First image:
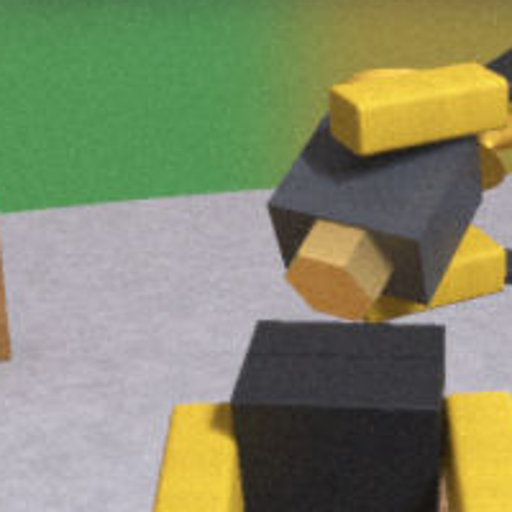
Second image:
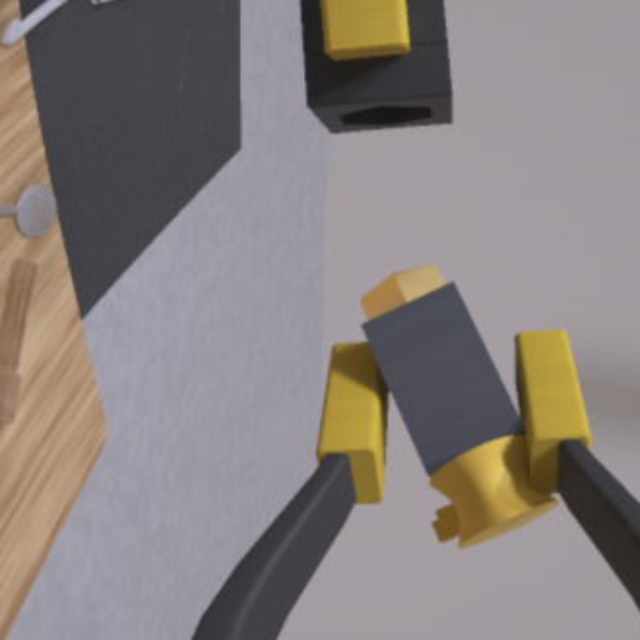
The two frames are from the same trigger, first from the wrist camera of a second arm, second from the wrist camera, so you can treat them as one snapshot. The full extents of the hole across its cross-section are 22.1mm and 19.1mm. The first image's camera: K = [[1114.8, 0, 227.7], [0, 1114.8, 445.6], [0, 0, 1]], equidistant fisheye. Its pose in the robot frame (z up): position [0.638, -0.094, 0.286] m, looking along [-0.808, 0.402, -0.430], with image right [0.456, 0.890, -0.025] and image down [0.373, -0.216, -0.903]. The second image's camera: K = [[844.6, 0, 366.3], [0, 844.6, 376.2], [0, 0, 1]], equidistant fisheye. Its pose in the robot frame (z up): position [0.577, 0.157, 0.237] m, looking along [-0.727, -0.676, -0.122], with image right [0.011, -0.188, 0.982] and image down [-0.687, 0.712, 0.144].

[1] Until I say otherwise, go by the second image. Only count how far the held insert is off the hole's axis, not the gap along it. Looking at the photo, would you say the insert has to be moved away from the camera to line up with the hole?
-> No
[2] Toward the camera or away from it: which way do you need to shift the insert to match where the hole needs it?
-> Toward
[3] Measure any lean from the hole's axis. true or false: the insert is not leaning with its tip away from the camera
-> false
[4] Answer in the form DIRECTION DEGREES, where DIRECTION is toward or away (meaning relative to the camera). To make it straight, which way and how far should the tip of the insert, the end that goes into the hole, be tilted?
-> toward 23
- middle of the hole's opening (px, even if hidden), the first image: (354, 391)
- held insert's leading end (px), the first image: (327, 289)
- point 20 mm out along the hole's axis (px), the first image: (365, 331)
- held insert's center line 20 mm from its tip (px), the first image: (368, 219)
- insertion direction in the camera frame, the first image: [-0.20, 0.60, -0.78]
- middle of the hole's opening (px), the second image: (386, 116)
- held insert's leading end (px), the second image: (400, 288)
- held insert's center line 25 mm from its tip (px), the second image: (447, 389)
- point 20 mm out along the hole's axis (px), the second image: (393, 210)
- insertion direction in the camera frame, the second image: [-0.07, -0.99, -0.11]
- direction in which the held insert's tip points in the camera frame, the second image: [-0.38, -0.88, 0.28]
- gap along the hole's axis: 36.3 mm
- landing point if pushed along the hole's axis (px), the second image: (387, 124)
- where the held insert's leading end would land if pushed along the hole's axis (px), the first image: (301, 391)
